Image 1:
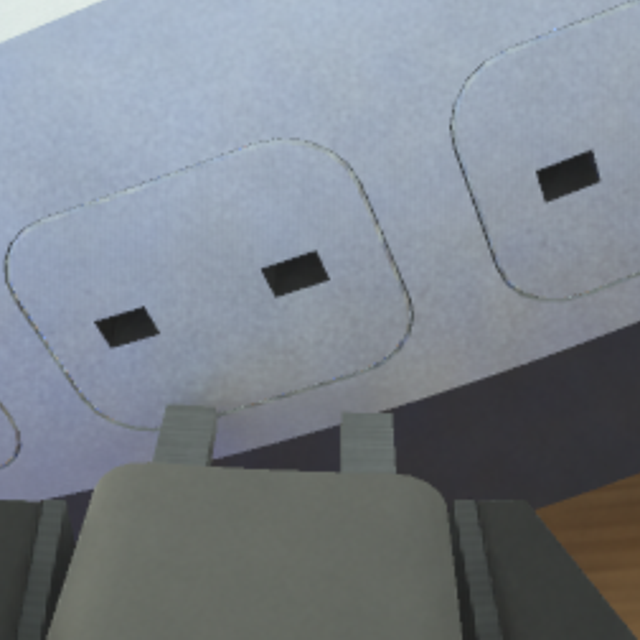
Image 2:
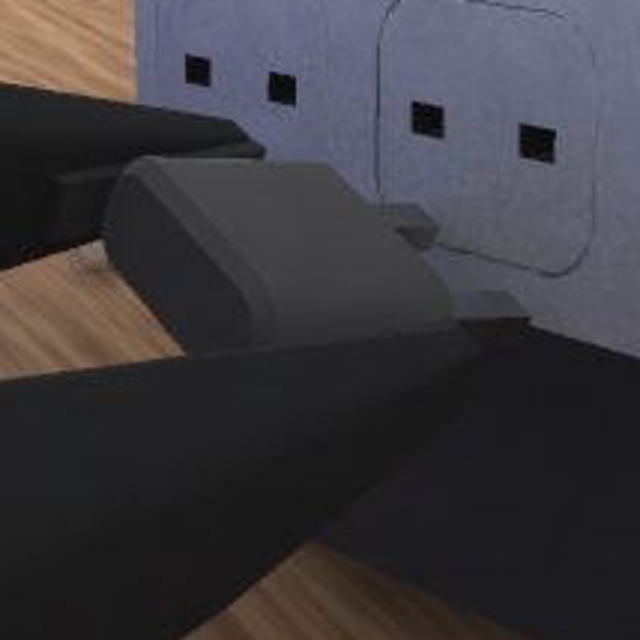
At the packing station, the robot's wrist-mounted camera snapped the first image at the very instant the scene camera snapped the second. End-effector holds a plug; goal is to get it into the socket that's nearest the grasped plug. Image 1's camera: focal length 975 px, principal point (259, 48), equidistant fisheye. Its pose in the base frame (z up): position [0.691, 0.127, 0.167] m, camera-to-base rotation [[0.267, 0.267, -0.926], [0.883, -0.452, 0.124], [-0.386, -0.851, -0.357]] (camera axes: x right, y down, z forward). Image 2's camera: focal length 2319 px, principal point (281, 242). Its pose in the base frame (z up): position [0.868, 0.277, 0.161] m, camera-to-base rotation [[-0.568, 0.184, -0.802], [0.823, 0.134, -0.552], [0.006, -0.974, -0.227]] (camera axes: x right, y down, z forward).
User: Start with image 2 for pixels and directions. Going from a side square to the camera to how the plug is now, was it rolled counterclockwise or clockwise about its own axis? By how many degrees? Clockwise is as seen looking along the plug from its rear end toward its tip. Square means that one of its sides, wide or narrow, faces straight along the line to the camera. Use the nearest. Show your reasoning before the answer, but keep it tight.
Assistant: Across its tip, its midline runs from (464, 281) to (475, 257)
Square to the camera, that would run from (470, 284) to (469, 255)
So it's rolled about 35° clockwise
Answer: 35° clockwise

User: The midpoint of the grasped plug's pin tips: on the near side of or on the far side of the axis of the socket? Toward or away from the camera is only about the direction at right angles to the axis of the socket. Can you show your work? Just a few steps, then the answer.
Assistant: Image 2: tip at (469, 269), socket at (480, 131)
Image 1: tip at (278, 419), socket at (209, 302)
Let g be the gap along the axis, d the offset away from image 2's camera, and s the offset downward in image 2
s ≈ 18.6 mm
In image 2 it looks 4.2 mm out along the axis: 0.74 g + 0.67 d - 0.03 s = 4.2
In image 1 it looks 10.0 mm across the axis (right is positive): -0.71 d + 0.7 s = 10.0
Solving: g = 2.6 mm, d = 4.3 mm
Answer: far side

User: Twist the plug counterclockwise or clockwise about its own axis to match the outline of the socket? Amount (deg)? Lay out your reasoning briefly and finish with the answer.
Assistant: Across its tip, its midline runs from (464, 281) to (475, 257)
Matched to the socket, that would run from (468, 284) to (471, 255)
So it's rolled about 23° clockwise
Answer: 23° counterclockwise

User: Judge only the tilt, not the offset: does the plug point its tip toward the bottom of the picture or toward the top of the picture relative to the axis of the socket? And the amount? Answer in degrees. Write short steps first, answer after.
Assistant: Tip at (469, 269)
50 mm back along its center line: (173, 276)
If it were straight, that would be at (175, 326)
The difference has a component of 50.1 px toward the top of the picture
At about 7.98 px/mm, that's 50.1 / 7.98 = 6.3 mm
Its rear end leans asin(6.3 / 50) = 7° that way, so its tip points toward the bottom of the picture
Answer: 7° down

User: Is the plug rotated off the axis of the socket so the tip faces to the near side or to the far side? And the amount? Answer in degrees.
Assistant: 1° to the far side

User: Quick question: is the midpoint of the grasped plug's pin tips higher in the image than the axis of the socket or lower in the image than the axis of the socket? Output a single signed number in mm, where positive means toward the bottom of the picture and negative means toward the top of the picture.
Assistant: 18.6

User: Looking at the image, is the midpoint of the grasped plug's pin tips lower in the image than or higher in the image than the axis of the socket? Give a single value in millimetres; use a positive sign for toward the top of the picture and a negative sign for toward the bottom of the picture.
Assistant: -18.6
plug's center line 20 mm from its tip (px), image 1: (268, 529)
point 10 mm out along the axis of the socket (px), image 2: (426, 139)
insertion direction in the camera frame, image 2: [0.79, -0.14, 0.60]
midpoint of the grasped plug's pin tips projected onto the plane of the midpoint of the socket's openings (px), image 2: (483, 267)
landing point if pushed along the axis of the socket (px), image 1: (278, 406)

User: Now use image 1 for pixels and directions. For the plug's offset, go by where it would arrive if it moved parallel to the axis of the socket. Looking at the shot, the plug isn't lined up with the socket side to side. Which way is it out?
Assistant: Right

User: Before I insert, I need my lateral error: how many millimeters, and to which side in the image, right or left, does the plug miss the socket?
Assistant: 9.0 mm, right

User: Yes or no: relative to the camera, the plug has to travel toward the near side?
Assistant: Yes

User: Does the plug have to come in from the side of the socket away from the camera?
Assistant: Yes
